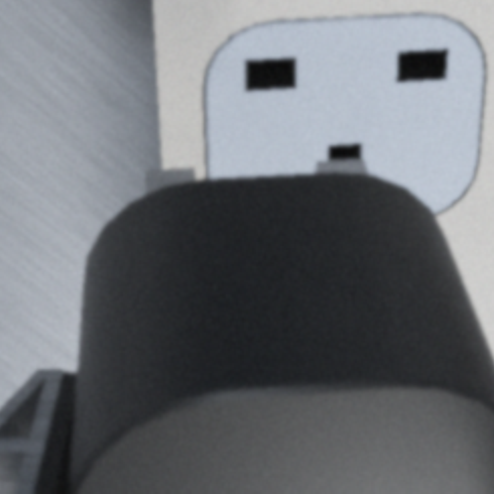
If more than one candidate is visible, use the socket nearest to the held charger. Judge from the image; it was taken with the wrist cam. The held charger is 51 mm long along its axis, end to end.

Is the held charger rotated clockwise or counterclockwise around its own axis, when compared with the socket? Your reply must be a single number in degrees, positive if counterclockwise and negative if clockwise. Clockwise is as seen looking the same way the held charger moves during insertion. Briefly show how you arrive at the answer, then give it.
Across its leading end, its midline runs from x=148, y=241 to x=359, y=229
Matched to the socket, that would run from x=148, y=243 to x=359, y=227
So it's rolled about 1° clockwise
=> -1

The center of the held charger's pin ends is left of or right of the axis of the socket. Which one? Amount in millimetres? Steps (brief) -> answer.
Leading end at x=255, y=235, socket at x=345, y=127
Gap along the axis ≈ 17.7 mm
Pushed straight in, it lands at x=243, y=162
Its miss has a component of 107.2 px left
Scale that way ≈ 6.8 px/mm
Offset = 107.2 / 6.8 = 15.8 mm
=> 15.8 mm left

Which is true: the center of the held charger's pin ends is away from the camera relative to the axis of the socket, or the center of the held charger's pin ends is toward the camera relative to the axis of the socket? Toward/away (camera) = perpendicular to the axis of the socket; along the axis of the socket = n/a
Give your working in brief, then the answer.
Leading end at x=255, y=235, socket at x=345, y=127
Gap along the axis ≈ 17.7 mm
Pushed straight in, it lands at x=243, y=162
Its miss has a component of 11.6 px away from the camera
Scale that way ≈ 5.75 px/mm
Offset = 11.6 / 5.75 = 2.0 mm
=> away

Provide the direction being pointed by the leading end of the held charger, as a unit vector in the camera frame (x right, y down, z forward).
[-0.12, -0.43, 0.90]

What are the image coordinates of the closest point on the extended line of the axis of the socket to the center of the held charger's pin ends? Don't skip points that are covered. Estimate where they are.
x=367, y=196
